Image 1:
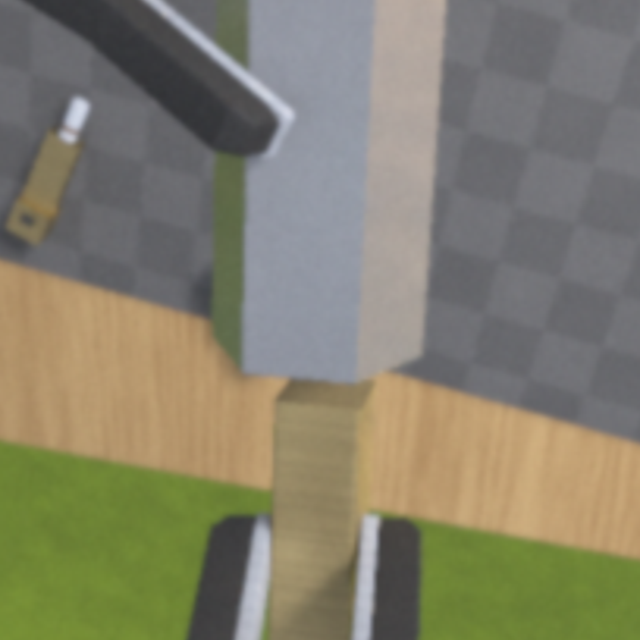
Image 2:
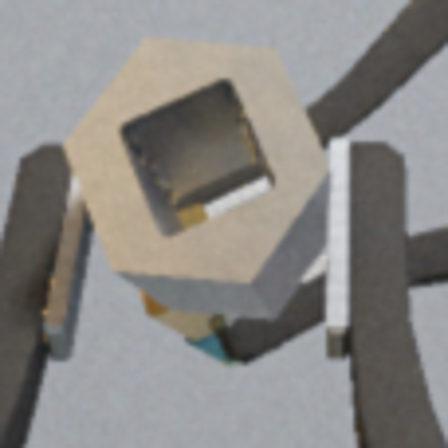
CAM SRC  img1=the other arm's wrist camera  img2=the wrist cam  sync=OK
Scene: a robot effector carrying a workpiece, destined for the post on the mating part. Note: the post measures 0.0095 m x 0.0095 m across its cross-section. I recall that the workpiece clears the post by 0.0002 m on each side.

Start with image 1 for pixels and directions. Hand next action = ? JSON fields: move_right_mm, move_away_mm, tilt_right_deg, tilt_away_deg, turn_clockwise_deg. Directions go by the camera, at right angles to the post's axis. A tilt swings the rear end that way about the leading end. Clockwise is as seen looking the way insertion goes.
{"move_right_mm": 1.3, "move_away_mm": 7.2, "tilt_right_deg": 0, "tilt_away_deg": 0, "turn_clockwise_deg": 4}
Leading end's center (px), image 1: (316, 348)
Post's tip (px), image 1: (327, 390)
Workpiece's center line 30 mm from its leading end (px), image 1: (328, 45)
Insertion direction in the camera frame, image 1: [-0.07, 0.96, 0.28]
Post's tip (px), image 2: (176, 260)
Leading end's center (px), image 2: (234, 223)
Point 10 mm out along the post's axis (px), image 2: (164, 249)
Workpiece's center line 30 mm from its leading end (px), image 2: (206, 174)
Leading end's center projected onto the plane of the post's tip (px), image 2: (239, 232)
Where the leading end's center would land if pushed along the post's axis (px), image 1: (313, 415)
